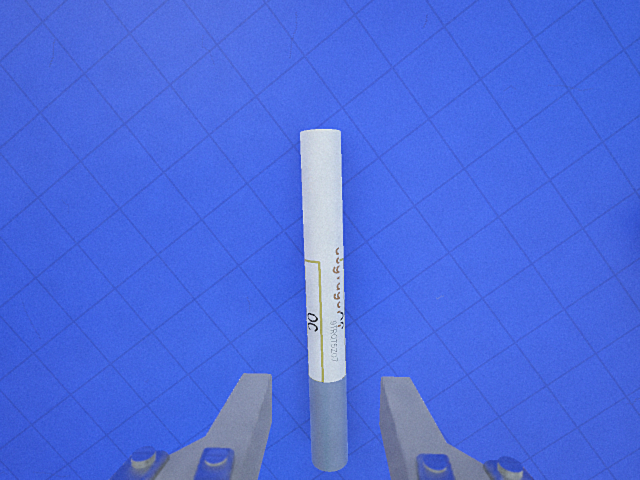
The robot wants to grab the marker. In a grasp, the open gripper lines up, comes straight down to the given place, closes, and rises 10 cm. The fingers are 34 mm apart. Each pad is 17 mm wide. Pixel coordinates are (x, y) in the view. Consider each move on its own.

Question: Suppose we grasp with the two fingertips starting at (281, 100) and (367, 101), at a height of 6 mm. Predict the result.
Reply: The fingers miss it, and close on air.

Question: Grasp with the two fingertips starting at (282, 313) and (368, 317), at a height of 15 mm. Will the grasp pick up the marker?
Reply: No.

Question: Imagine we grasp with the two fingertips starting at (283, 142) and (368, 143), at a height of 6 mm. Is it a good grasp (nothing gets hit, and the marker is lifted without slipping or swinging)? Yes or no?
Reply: Yes

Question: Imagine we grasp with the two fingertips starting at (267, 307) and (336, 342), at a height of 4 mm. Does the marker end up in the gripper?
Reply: No

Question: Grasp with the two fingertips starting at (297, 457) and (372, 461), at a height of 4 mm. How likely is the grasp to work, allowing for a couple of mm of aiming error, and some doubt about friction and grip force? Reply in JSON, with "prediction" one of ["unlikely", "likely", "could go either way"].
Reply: {"prediction": "likely"}

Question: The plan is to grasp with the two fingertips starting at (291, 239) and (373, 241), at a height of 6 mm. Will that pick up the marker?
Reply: Yes

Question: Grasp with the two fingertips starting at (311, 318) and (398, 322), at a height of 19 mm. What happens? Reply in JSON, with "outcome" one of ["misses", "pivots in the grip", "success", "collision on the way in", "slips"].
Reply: {"outcome": "misses"}

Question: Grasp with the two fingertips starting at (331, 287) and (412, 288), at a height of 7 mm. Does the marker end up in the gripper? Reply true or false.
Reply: false
